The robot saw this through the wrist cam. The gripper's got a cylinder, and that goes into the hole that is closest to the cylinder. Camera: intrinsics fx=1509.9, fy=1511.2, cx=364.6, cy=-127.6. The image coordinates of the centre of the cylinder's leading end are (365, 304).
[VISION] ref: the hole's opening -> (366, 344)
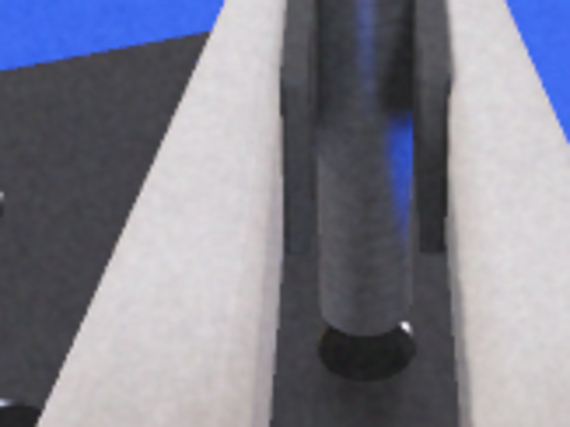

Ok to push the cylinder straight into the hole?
Yes. It's lined up and straight, so push it straight in.
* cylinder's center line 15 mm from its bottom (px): (365, 149)
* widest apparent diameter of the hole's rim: 94 px
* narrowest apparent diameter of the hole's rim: 67 px
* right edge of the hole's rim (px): (413, 344)
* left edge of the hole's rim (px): (319, 344)
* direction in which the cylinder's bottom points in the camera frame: [0.00, 0.90, 0.43]
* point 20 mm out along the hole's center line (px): (366, 139)
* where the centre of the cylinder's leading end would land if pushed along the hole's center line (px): (365, 343)
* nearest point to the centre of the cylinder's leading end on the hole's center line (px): (366, 305)
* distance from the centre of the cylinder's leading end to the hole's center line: 0.2 mm
